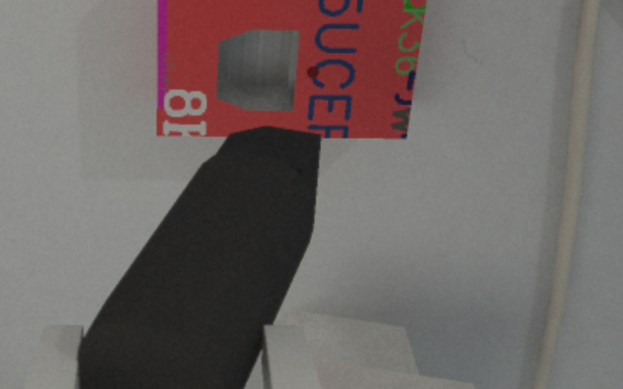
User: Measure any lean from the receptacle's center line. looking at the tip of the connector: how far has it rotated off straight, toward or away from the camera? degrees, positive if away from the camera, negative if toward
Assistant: +4°
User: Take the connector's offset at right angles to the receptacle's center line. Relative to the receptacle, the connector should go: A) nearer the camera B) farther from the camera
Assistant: A
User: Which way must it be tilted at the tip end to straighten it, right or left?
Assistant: left
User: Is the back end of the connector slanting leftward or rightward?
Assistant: It slants leftward.
